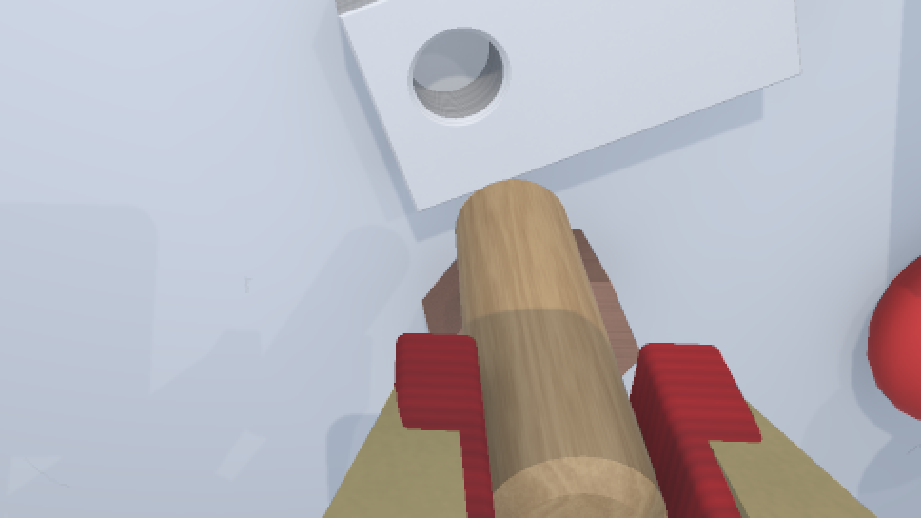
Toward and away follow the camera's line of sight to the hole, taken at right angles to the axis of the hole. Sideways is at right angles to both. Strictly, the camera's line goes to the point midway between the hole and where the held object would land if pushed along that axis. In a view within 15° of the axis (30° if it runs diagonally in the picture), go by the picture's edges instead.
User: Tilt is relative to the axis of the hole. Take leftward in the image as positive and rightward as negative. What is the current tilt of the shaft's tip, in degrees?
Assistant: -5°
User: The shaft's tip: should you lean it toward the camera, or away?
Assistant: toward
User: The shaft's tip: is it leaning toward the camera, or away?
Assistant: away
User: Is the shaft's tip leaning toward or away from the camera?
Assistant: It's leaning away from the camera.
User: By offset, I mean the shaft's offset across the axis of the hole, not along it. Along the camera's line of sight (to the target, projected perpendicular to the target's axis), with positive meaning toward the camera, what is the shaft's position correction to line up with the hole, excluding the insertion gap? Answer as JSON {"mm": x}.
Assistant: {"mm": 7.1}
